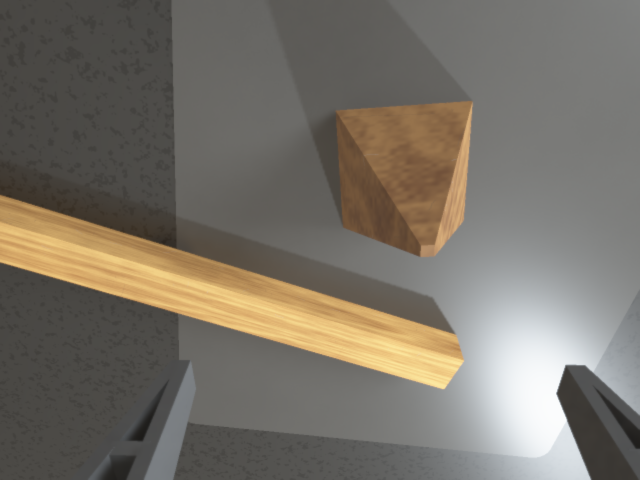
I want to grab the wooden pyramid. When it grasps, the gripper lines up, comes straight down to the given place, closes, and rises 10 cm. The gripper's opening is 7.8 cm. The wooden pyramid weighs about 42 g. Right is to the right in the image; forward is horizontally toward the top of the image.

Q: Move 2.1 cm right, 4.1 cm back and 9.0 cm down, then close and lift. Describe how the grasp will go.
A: The fingers miss it, and close on air.
